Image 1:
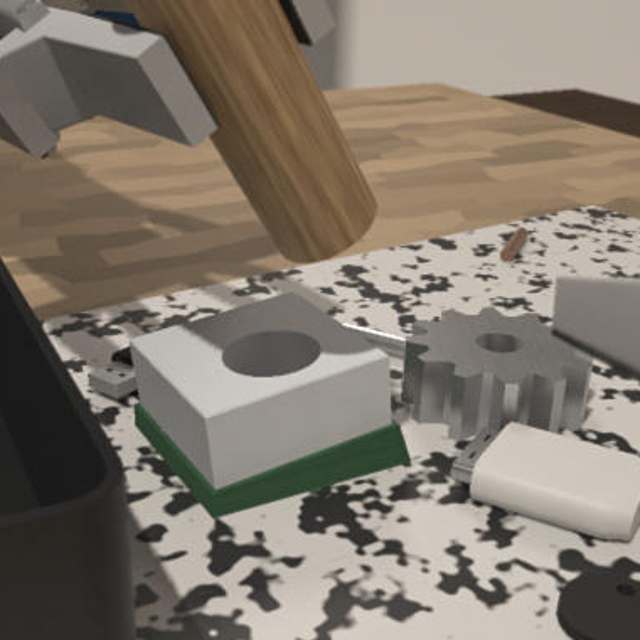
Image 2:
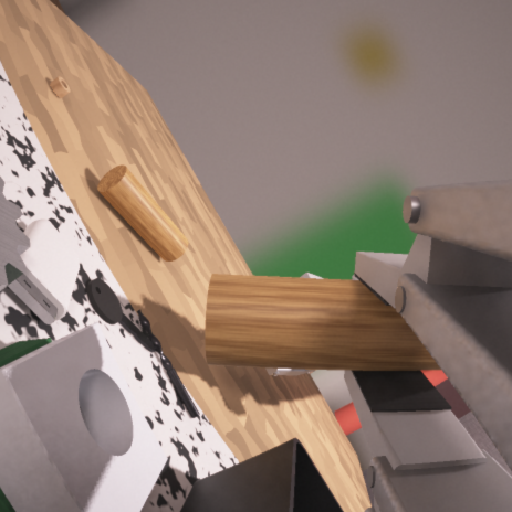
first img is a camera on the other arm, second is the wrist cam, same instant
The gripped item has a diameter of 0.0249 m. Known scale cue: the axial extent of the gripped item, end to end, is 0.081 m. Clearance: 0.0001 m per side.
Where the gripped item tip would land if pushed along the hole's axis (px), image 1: [335, 358]
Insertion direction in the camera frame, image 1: [0.07, 0.86, 0.51]
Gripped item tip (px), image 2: [211, 319]
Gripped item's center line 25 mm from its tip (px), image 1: [278, 137]

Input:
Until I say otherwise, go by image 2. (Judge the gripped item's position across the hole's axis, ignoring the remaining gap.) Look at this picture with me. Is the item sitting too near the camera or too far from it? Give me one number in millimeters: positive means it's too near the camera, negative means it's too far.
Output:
-10 mm

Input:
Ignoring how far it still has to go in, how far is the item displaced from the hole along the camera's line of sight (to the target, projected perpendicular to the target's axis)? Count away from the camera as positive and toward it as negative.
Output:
+10 mm
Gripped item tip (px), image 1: [326, 224]
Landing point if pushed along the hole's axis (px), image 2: [106, 361]
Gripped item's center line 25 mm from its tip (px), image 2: [303, 323]

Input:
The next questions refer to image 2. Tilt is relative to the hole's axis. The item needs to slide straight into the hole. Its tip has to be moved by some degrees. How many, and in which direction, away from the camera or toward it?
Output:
8.7 degrees, away from the camera.
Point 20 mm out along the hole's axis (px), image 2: [169, 389]
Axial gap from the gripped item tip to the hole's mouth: 3.5 cm
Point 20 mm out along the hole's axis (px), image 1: [263, 279]
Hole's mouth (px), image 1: [271, 352]
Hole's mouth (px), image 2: [107, 411]
